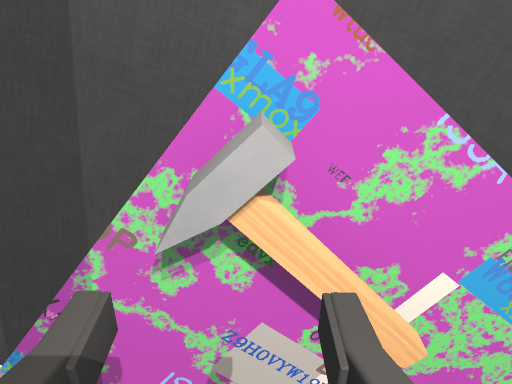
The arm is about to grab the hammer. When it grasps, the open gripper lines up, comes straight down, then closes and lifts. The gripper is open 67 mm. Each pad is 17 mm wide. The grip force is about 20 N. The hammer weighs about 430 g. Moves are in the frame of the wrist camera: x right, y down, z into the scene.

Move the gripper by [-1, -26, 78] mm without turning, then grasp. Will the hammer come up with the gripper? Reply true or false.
false

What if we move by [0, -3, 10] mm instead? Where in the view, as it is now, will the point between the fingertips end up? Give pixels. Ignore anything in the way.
[220, 294]
